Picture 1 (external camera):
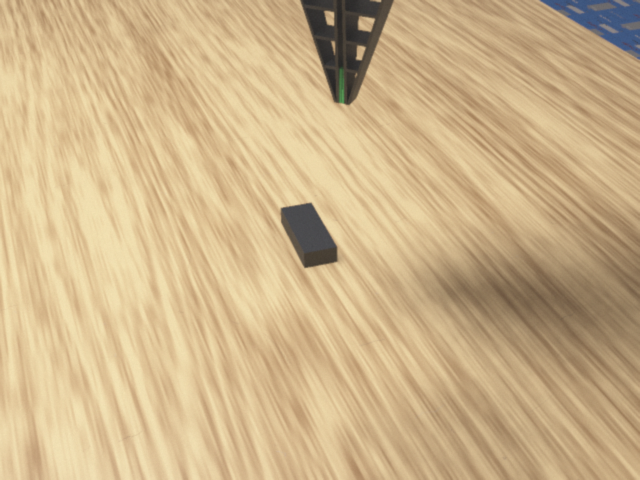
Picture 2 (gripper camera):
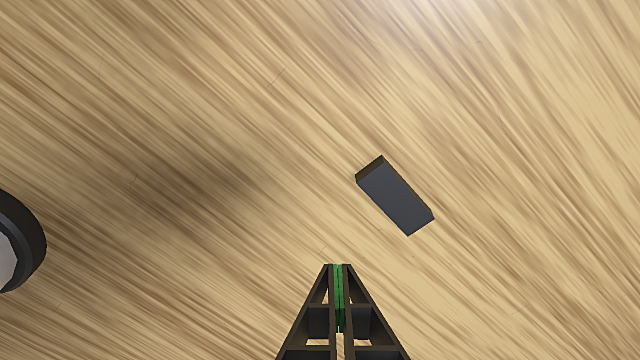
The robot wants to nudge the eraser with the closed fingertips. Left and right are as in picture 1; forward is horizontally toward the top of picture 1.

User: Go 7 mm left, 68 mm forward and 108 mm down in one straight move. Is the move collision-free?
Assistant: Yes
